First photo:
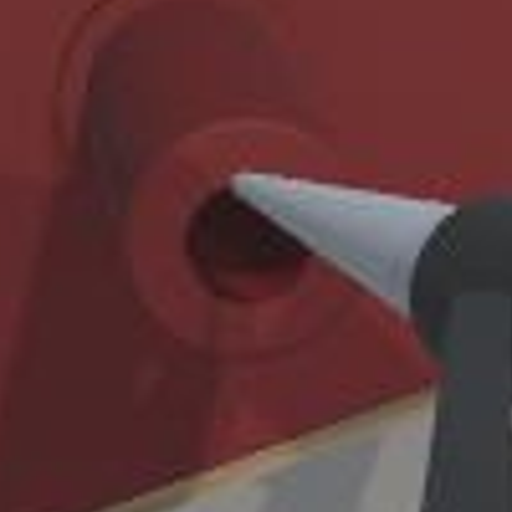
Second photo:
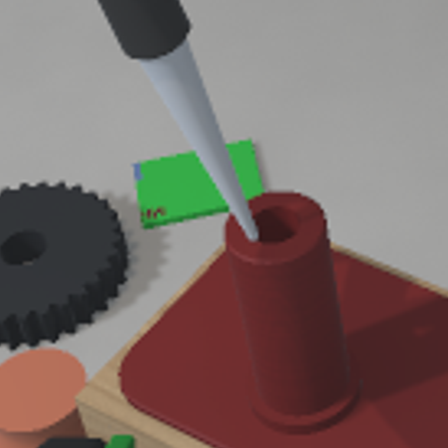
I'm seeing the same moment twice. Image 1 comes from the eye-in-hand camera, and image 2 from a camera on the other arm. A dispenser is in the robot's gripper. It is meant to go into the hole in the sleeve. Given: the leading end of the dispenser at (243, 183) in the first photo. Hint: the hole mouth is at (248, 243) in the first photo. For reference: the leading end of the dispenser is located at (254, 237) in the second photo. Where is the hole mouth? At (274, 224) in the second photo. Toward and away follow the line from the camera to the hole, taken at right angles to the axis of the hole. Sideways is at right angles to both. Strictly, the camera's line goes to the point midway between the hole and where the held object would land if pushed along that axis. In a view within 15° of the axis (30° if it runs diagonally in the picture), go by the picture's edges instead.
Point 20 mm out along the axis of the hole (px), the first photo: (287, 337)
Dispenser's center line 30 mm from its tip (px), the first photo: (423, 258)
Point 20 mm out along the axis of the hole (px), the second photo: (258, 135)
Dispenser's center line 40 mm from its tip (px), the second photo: (157, 39)
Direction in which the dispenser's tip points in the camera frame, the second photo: [0.28, 0.79, 0.55]
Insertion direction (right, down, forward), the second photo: [0.04, 0.75, 0.66]
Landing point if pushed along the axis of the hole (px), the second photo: (254, 238)
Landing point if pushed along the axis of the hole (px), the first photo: (242, 182)

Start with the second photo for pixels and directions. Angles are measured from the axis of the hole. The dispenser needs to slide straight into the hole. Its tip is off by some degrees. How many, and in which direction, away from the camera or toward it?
9.7 degrees, toward the camera.

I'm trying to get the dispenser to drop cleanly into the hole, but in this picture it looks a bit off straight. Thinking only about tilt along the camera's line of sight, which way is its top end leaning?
Away from the camera

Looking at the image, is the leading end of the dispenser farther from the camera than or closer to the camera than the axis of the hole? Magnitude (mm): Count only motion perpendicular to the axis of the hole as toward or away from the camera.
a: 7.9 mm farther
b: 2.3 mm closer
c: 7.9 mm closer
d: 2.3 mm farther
b

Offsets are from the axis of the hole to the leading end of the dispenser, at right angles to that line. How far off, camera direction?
2.3 mm too close to the camera.

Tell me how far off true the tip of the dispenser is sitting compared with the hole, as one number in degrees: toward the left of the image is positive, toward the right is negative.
-11.9°
